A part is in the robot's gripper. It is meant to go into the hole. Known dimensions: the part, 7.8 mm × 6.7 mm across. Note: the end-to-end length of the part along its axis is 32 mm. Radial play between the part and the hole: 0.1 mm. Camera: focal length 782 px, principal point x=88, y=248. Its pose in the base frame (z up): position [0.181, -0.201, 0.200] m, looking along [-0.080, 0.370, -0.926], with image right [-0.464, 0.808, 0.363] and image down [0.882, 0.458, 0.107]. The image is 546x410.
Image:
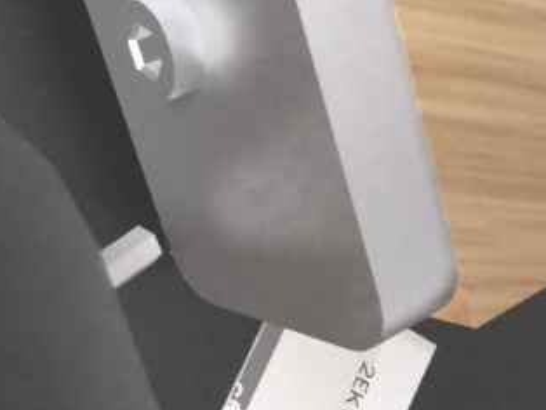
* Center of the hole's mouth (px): x=144, y=51
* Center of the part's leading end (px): x=147, y=242
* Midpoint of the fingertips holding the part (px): x=61, y=295
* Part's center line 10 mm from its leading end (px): x=110, y=268
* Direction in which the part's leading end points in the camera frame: [0.72, -0.48, 0.51]
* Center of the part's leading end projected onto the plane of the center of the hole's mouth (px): x=159, y=237
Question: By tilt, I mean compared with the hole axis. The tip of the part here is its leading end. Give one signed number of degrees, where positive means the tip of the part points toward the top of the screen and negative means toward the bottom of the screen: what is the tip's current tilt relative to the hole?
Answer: 7
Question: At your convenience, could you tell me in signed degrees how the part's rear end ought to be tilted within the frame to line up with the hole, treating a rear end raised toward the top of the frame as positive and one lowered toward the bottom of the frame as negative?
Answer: +7°
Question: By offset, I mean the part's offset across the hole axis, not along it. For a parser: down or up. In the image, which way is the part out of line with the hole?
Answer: down
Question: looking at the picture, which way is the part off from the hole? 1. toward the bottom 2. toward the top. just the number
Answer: 1
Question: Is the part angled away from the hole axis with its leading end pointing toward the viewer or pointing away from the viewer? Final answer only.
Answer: Away
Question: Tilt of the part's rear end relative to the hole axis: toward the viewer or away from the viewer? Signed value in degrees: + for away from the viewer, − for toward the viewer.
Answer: -14
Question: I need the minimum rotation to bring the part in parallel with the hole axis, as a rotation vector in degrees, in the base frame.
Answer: [9, 12, -4]
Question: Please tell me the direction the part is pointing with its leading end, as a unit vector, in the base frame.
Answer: [-0.80, 0.55, -0.26]
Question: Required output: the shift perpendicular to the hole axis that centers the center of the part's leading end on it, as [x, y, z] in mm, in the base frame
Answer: [-21.3, -26.5, 18.7]
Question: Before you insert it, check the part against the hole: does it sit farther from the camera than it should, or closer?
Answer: Farther
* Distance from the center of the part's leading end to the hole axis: 39 mm
